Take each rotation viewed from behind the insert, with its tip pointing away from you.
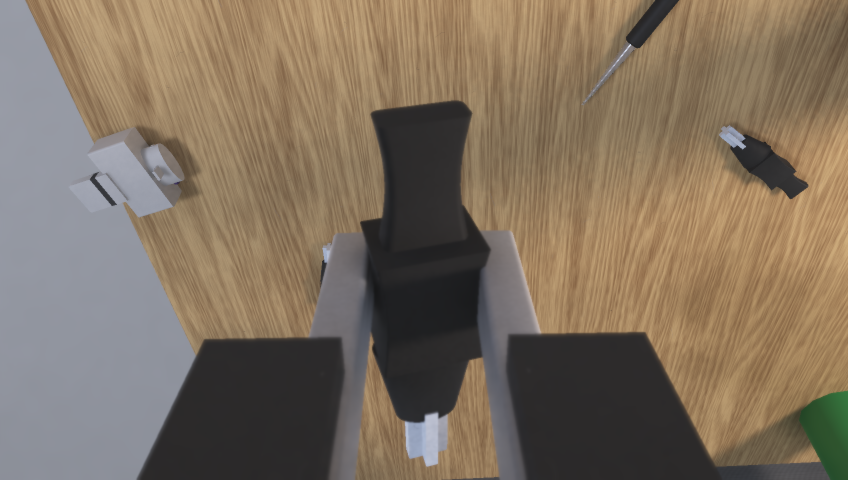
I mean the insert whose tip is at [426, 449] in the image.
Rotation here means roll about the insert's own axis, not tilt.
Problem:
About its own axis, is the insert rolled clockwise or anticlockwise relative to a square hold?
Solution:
Anticlockwise
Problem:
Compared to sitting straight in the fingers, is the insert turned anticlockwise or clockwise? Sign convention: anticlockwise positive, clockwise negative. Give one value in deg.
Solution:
15
